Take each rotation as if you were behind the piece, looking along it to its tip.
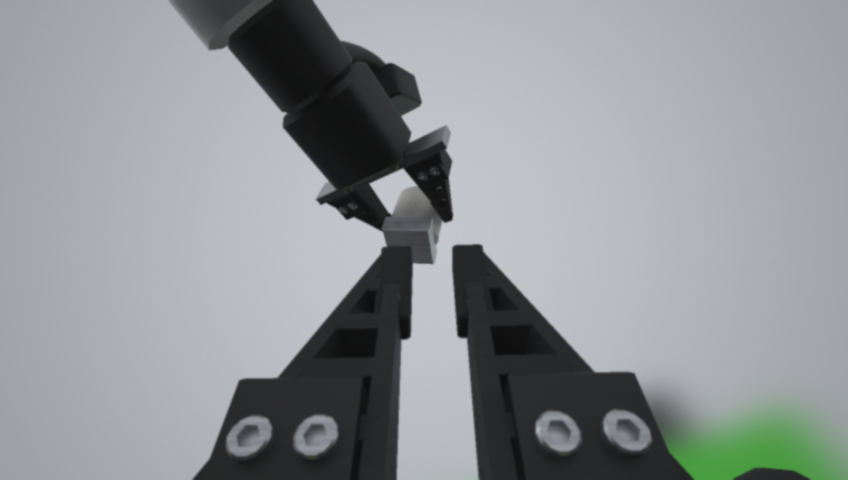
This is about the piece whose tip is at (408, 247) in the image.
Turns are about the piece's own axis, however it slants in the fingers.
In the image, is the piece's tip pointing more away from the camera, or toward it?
Toward

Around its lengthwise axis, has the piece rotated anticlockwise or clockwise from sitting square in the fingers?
Anticlockwise
